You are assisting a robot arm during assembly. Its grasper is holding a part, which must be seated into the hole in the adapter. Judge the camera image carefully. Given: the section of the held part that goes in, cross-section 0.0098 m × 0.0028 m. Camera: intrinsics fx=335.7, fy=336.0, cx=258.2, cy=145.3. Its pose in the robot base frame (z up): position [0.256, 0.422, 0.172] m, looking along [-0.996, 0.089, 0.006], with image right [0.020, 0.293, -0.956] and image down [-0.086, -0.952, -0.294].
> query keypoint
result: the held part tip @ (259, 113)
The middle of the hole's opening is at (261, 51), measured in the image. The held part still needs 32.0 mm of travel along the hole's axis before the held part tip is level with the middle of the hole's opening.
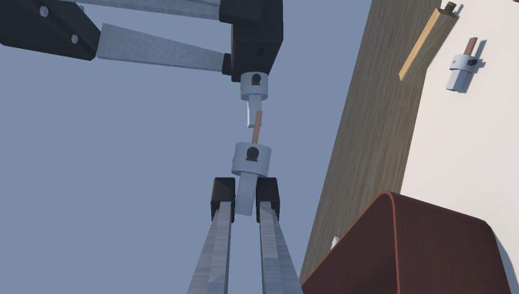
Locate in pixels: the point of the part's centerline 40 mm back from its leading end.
(245, 194)
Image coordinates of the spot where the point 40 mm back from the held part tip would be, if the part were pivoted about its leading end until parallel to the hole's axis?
(260, 195)
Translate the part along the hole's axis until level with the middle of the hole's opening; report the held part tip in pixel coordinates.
(258, 50)
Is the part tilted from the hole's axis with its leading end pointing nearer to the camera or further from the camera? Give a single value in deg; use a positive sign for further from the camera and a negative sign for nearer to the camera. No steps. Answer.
7.6
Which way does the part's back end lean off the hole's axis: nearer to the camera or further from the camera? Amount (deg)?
nearer, 7.6°
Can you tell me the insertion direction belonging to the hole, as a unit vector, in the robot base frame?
[0.00, 0.95, 0.30]
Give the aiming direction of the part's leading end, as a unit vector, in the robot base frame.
[-0.13, 0.98, 0.13]
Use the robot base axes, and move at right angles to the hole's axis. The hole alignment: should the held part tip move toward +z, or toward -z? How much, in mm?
-z, 1 mm
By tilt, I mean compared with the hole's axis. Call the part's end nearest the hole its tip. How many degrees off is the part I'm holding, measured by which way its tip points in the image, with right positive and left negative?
9.6°
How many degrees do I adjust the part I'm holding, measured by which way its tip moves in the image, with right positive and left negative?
-9.6°
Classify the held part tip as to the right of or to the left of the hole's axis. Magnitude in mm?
left, 1 mm
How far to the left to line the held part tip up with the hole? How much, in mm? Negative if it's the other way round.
-1
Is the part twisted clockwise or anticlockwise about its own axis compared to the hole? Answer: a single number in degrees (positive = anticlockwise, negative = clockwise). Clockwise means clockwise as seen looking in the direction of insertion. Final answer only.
3.2
